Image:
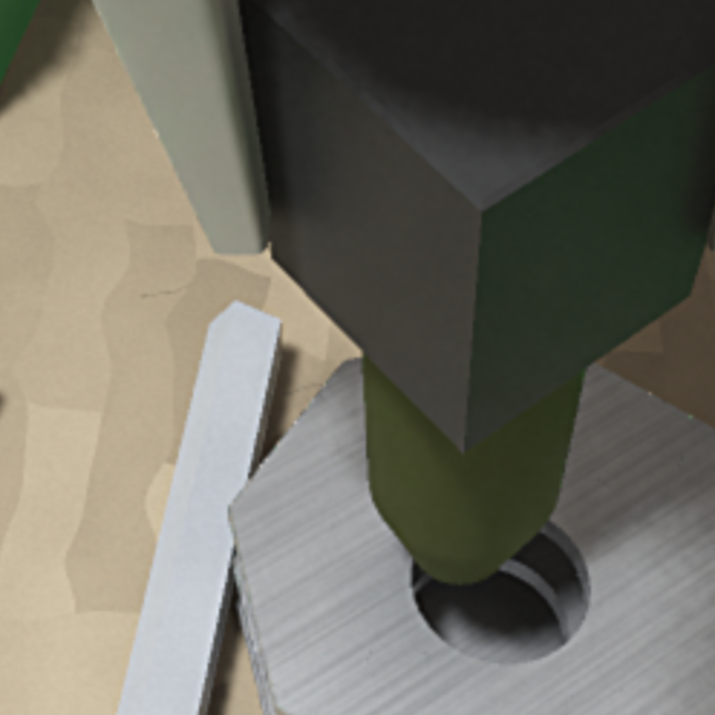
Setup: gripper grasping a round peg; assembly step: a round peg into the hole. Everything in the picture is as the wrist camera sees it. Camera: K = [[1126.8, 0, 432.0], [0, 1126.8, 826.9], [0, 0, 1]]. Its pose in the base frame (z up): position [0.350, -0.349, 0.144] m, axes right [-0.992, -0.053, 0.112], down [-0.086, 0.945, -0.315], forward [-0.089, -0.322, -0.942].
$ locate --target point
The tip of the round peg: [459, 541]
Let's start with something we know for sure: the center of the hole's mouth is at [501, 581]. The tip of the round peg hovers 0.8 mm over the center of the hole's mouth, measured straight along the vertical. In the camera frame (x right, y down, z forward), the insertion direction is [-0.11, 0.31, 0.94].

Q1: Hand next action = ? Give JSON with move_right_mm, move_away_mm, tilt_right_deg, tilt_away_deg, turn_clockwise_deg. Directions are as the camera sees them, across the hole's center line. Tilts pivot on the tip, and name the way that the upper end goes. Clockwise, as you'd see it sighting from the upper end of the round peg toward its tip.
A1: {"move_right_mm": 7.5, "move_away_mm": -4.1, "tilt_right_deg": 5, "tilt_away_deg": 1, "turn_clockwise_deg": 0}
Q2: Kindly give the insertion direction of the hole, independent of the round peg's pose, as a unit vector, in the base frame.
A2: [0.00, 0.00, -1.00]
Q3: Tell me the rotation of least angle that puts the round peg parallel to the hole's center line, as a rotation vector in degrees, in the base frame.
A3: [0, -5, 0]
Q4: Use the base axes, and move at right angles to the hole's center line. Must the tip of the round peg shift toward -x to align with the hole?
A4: yes
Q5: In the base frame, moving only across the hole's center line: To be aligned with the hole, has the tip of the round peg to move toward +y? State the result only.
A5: yes
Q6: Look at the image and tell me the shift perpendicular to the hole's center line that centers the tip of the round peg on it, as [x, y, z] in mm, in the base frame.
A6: [-6.5, 5.5, 0.0]
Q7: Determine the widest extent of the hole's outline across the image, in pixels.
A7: 182
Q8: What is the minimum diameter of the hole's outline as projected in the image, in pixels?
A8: 157
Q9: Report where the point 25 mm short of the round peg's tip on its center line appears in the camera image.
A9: [468, 428]
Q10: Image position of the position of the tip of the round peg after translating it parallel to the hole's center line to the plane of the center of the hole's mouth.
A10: [458, 544]
